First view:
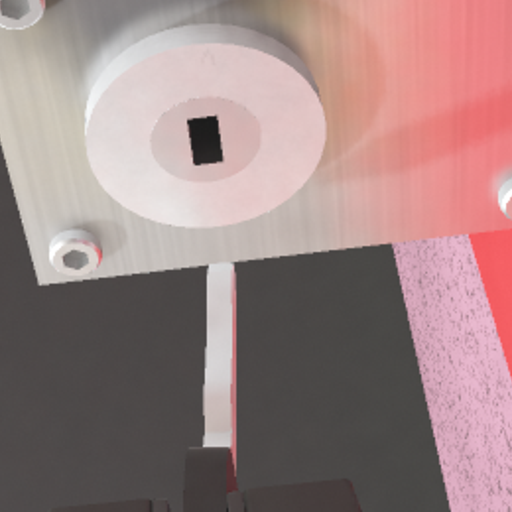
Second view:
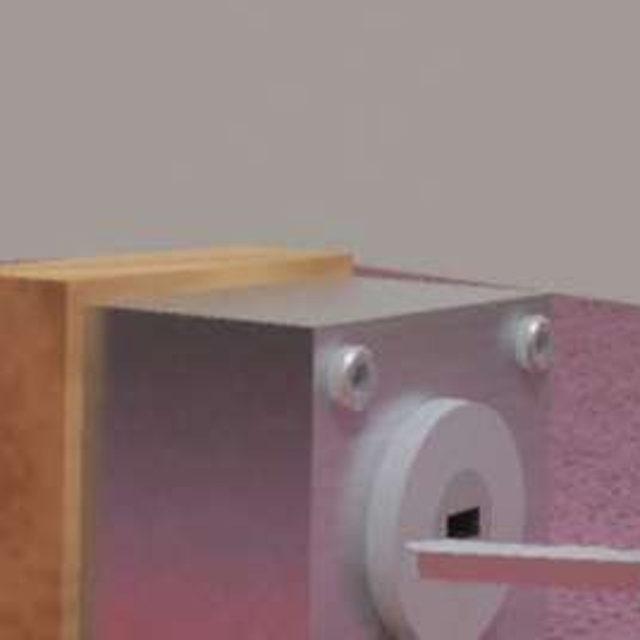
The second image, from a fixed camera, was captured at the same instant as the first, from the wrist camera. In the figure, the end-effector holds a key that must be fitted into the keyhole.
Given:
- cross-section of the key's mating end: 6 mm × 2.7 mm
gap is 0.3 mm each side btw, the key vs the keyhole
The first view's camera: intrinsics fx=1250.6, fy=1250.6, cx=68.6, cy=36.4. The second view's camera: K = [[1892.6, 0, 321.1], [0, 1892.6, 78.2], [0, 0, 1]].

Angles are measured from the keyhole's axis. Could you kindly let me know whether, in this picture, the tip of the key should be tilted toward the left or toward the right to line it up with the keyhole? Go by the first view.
The tip should be tilted toward the left.
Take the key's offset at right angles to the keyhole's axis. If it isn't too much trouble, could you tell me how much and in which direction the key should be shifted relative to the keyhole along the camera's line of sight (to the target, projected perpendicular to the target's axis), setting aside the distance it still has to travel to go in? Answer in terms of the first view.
16.1 mm toward the camera
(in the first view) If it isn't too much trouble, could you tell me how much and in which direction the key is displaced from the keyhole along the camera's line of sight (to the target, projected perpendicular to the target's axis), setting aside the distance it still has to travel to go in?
16.1 mm away from the camera
